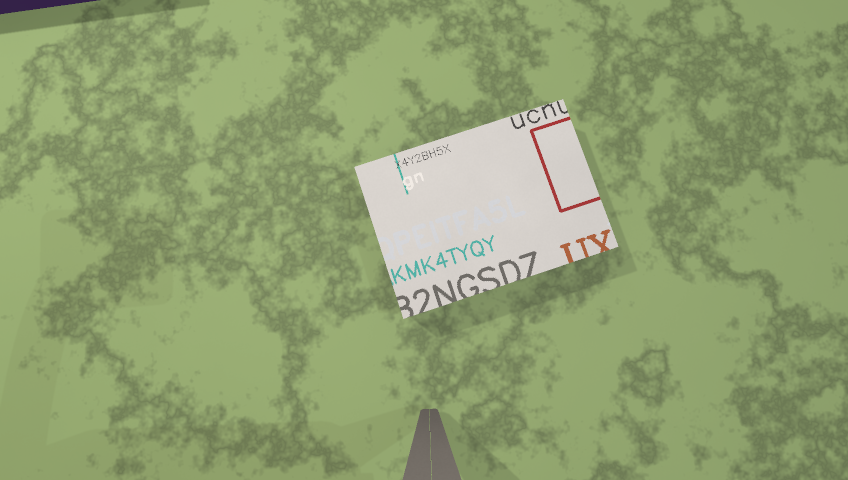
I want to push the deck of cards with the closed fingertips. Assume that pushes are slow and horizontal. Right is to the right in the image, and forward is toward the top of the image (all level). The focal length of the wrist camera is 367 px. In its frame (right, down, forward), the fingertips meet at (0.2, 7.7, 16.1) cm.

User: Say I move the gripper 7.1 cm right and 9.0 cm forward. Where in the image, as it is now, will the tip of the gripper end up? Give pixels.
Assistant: (583, 211)

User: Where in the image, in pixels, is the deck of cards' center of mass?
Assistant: (481, 210)

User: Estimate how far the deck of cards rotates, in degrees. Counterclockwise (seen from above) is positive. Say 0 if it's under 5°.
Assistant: 20

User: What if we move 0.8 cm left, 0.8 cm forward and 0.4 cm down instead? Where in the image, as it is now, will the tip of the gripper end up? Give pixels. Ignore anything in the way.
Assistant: (411, 392)

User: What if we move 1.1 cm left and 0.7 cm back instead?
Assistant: (404, 429)

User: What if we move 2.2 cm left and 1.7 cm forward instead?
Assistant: (379, 374)
